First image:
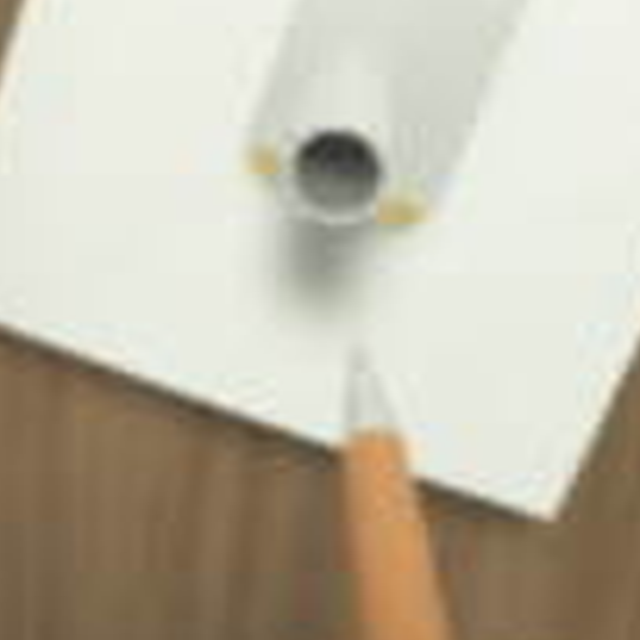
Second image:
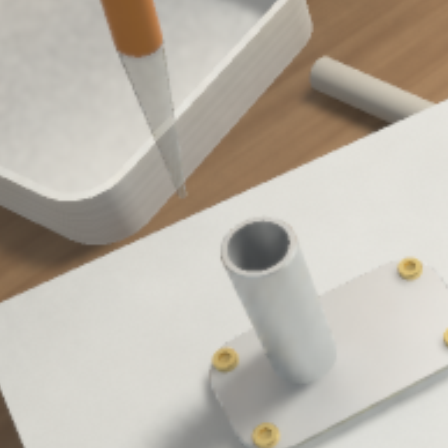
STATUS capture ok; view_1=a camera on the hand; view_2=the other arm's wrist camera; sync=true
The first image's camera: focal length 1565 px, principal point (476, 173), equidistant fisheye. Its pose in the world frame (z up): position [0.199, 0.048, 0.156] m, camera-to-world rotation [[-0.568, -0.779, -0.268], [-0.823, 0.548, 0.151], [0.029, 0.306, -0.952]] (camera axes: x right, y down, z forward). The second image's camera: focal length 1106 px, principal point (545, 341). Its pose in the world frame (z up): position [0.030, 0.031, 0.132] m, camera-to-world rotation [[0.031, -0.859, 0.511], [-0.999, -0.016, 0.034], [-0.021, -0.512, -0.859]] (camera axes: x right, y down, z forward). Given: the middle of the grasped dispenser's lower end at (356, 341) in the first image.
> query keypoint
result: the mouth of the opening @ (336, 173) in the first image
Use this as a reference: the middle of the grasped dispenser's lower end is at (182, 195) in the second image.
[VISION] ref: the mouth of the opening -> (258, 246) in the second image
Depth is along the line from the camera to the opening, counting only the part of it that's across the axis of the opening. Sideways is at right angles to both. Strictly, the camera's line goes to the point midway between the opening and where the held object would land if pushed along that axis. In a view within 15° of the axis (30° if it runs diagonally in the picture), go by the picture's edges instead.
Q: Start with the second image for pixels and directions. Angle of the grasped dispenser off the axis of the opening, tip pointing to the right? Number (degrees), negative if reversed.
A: -6

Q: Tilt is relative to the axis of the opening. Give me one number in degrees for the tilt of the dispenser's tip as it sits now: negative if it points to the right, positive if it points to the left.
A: +6°

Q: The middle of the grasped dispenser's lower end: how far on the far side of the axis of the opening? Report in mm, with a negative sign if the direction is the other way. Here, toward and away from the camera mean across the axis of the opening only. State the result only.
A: -8.4

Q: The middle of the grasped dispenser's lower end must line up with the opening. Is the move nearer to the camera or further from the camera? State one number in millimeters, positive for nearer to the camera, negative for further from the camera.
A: -8.4
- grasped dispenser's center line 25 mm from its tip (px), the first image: (369, 421)
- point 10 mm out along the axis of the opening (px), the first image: (331, 197)
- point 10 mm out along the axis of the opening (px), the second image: (245, 214)
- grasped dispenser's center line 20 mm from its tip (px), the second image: (159, 112)
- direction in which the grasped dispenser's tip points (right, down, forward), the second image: [-0.10, 0.51, 0.85]
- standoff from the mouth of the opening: 30.2 mm
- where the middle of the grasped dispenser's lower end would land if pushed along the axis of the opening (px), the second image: (230, 294)
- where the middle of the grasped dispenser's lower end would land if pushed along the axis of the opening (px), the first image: (365, 251)
